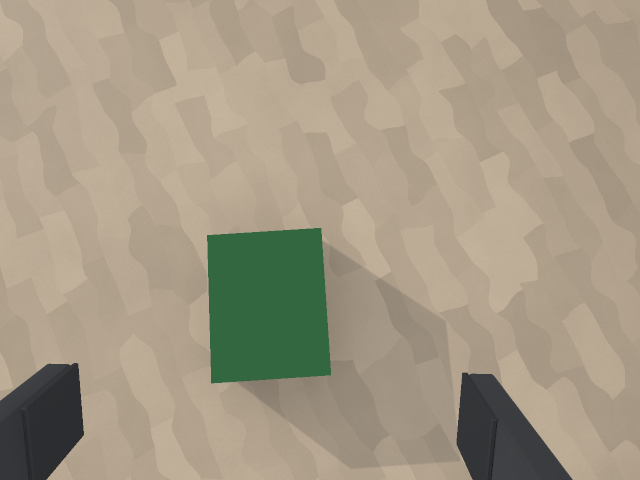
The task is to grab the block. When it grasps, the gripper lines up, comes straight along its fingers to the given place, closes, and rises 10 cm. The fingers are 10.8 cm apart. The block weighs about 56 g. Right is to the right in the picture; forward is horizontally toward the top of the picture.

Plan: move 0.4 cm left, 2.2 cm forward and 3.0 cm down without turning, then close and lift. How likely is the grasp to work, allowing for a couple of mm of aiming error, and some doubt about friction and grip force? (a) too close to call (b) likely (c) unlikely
a

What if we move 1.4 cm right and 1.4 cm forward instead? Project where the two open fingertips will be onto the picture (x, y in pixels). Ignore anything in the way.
(133, 350) and (504, 358)

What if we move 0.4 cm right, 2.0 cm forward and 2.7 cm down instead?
(135, 327) and (444, 334)

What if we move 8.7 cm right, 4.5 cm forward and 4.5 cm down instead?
(366, 260) and (638, 266)

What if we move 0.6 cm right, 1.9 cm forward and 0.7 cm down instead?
(119, 329) and (469, 338)
